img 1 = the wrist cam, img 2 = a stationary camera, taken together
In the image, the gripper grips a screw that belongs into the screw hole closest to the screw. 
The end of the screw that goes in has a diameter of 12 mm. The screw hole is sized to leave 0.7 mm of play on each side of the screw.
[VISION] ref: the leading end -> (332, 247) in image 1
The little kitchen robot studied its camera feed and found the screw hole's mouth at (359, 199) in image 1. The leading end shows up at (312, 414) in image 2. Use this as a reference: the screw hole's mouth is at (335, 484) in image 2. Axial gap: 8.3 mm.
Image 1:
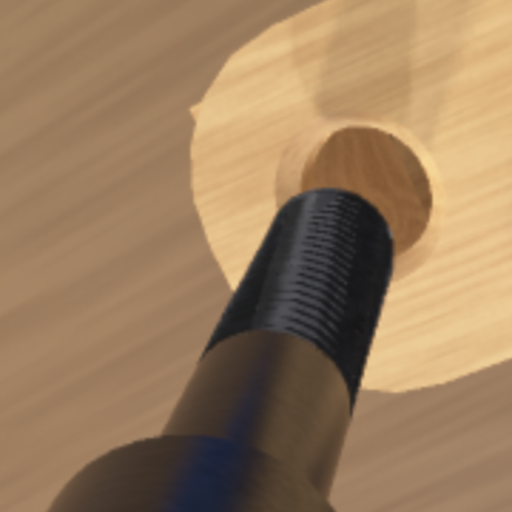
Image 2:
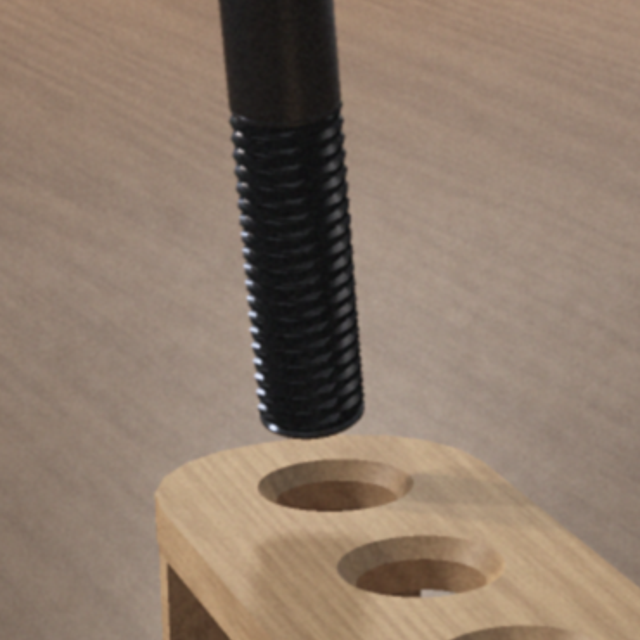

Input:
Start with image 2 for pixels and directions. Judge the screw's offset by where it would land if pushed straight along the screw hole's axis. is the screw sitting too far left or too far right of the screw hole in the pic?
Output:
too far left
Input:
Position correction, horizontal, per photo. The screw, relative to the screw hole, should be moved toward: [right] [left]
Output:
Right
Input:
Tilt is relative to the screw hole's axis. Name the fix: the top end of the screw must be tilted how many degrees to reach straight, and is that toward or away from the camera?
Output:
12 degrees away from the camera
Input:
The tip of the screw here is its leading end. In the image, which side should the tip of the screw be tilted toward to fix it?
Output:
Left
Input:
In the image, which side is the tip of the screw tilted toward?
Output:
Right
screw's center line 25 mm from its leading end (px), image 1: (294, 343)
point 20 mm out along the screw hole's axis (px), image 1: (283, 255)
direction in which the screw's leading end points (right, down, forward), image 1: [0.00, -0.42, 0.91]
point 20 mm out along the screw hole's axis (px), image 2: (332, 311)
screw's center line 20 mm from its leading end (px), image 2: (298, 253)
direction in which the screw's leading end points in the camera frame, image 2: [0.01, 0.88, 0.47]
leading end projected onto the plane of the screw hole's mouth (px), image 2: (313, 484)
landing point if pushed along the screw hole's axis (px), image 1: (361, 224)
